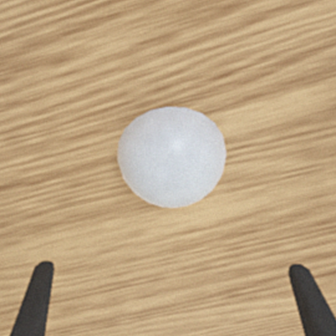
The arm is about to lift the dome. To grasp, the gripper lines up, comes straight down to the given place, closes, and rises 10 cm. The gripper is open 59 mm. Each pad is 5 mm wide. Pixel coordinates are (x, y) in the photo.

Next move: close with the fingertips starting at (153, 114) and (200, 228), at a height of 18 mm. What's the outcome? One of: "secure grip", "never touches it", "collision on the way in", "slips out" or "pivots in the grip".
slips out
